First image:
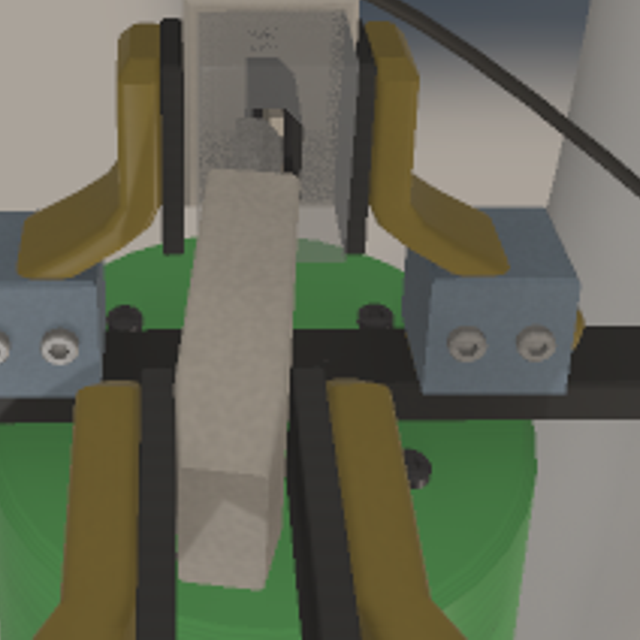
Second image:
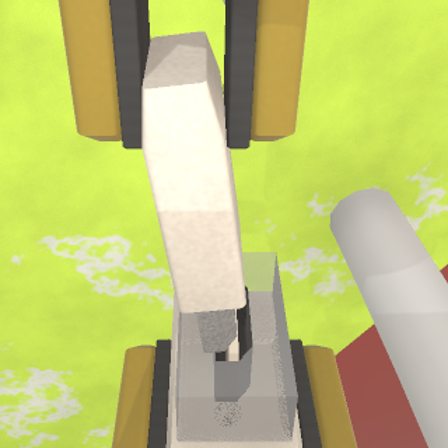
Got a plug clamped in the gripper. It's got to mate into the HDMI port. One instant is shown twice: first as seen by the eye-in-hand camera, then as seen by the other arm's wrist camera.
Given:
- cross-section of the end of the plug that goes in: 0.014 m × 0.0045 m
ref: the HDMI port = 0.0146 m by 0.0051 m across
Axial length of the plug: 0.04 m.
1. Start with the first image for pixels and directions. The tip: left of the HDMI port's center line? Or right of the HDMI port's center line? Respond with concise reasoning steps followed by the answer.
Tip at [258, 174], HDMI port at [275, 168]
Gap along the axis ≈ 1.1 mm
Pushed straight in, it lands at [257, 167]
Its miss has a component of 17.9 px left
Scale that way ≈ 9.99 px/mm
Offset = 17.9 / 9.99 = 1.8 mm
Answer: Left

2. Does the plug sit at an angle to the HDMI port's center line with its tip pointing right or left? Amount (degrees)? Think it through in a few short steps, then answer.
Tip at [258, 174]
30 mm back along its center line: [233, 418]
If it were straight, that would be at [283, 419]
The difference has a component of 49.9 px left
At about 12.8 px/mm, that's 49.9 / 12.8 = 3.9 mm
Its tail end leans asin(3.9 / 30) = 7° that way, so its tip points right
Answer: Right, 7°

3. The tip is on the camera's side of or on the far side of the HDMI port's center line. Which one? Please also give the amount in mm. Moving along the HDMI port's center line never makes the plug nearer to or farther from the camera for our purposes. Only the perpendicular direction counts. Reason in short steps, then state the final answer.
The first image: tip at [258, 174], HDMI port at [275, 168]
The second image: tip at [219, 309], HDMI port at [232, 315]
Let g be the gap along the axis, d the offset away from the first image's camera, and s the offset to the right in the first image
s ≈ -1.8 mm
In the first image it looks 0.4 mm out along the axis: 0.62 g + 0.78 d + 0.01 s = 0.4
In the second image it looks 0.7 mm out along the axis: 0.63 g - 0.76 d + 0.15 s = 0.7
Solving: g = 1.1 mm, d = -0.4 mm
Answer: Camera's side, 0.4 mm

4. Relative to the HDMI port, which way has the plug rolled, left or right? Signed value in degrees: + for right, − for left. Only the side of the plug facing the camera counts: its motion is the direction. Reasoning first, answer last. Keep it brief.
Across its tip, its midline runs from [235, 172] to [281, 176]
Matched to the HDMI port, that would run from [235, 172] to [281, 176]
So it's rolled about 0°
Answer: 0
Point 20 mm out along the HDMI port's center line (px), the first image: [294, 315]
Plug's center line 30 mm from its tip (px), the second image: [189, 135]
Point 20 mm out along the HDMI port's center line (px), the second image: [236, 207]
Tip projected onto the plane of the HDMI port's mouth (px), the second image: [219, 314]

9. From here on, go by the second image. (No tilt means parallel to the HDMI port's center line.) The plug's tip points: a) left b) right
b
